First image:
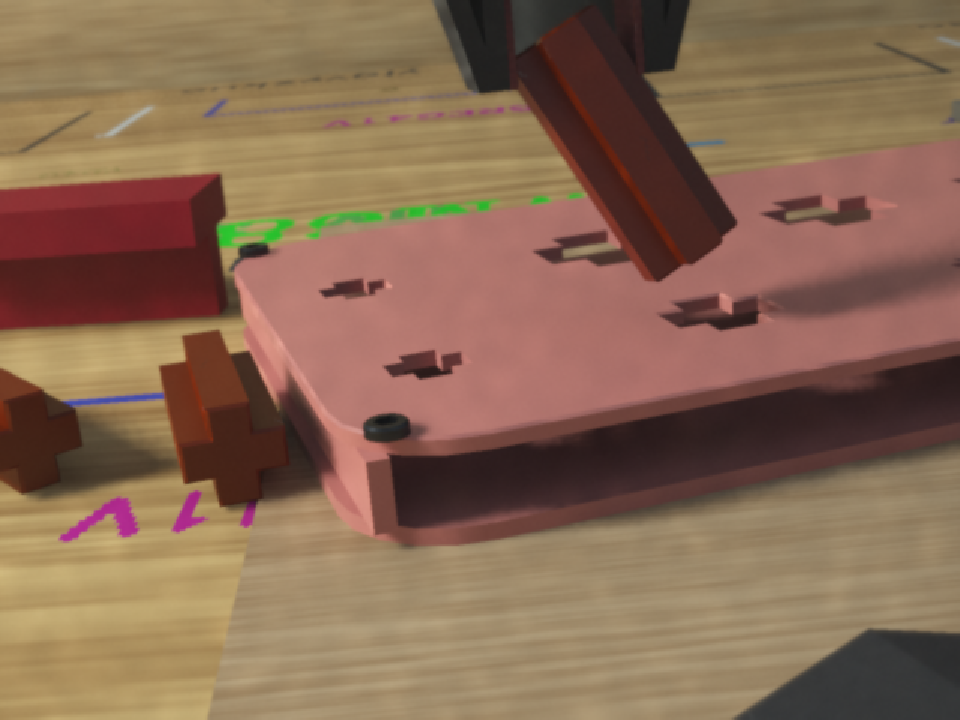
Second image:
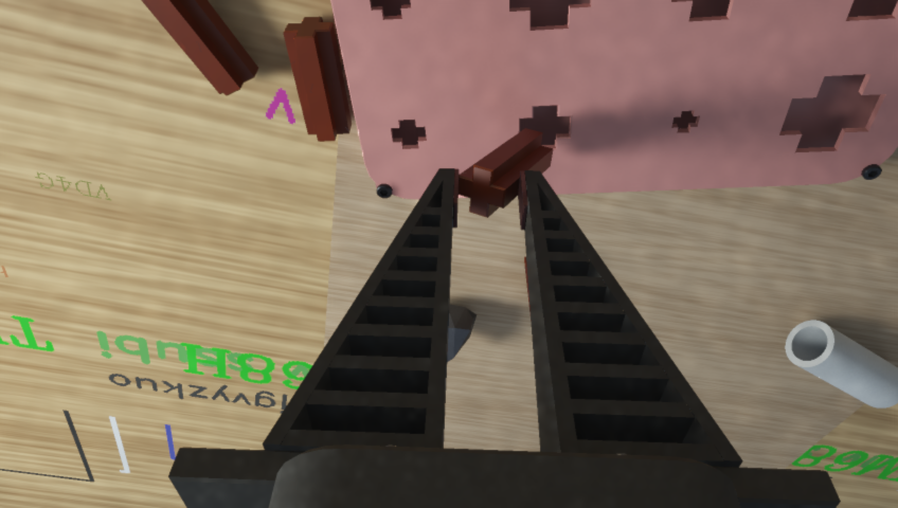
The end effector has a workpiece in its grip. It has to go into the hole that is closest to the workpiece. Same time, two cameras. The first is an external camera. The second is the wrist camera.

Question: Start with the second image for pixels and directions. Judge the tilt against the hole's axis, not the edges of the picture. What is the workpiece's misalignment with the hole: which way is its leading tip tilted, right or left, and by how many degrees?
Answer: Right, 23 degrees

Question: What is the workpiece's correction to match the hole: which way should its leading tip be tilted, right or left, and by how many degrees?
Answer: Left, 23 degrees

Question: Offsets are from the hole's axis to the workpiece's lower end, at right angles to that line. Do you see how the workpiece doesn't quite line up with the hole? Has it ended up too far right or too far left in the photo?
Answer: It's ended up too far left.

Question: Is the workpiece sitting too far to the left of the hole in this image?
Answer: Yes

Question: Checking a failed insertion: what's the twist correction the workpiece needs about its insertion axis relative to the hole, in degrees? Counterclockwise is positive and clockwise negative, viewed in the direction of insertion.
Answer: 5°

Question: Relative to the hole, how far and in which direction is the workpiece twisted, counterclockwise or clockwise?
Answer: It's twisted 5° clockwise.

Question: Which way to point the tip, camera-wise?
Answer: Toward the camera.

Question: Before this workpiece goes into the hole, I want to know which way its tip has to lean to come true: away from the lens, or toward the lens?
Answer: Toward the lens

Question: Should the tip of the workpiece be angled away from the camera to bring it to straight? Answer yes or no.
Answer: no

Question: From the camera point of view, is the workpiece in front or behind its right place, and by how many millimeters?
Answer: Behind, 1 mm

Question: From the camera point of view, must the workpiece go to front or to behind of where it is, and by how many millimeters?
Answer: To front, 1 mm

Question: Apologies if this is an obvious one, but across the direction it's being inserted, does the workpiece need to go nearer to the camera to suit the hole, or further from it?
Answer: nearer
